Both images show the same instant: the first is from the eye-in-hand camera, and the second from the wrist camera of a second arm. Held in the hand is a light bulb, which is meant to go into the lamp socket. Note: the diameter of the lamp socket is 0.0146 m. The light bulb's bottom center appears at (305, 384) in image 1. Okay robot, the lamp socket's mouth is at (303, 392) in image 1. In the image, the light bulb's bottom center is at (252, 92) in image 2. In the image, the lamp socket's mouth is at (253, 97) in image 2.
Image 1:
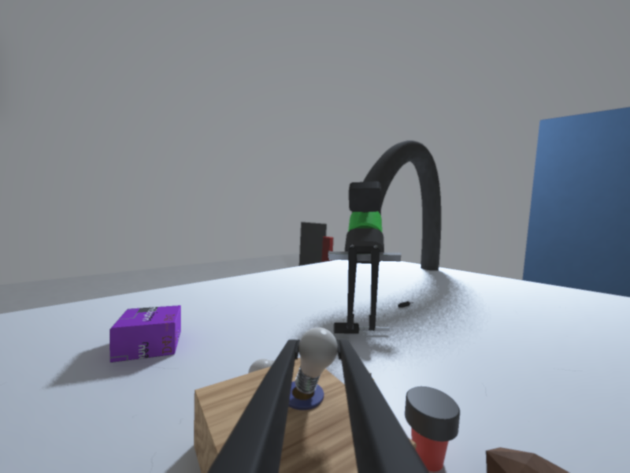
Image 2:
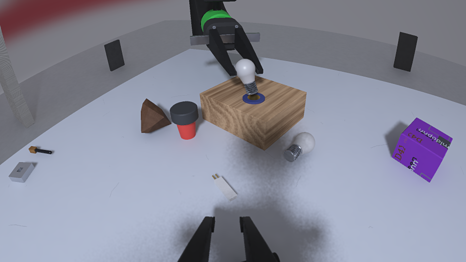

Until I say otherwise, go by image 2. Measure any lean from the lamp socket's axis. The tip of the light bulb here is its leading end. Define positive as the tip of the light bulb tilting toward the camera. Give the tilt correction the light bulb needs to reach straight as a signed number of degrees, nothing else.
-9
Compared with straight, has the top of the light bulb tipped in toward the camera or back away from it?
It has tipped 9 degrees back away from the camera.
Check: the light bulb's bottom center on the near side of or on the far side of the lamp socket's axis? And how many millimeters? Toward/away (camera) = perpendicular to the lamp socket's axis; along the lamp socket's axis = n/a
0.6 mm to the far side
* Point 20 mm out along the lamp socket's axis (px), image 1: (304, 361)
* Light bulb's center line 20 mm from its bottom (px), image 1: (314, 359)
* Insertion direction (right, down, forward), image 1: [-0.05, 1.00, 0.08]
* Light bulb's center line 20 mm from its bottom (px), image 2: (247, 76)
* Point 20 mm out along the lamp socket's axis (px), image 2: (253, 81)
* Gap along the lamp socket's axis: 5.6 mm
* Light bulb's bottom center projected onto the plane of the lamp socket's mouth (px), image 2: (252, 96)
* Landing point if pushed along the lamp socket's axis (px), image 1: (304, 393)
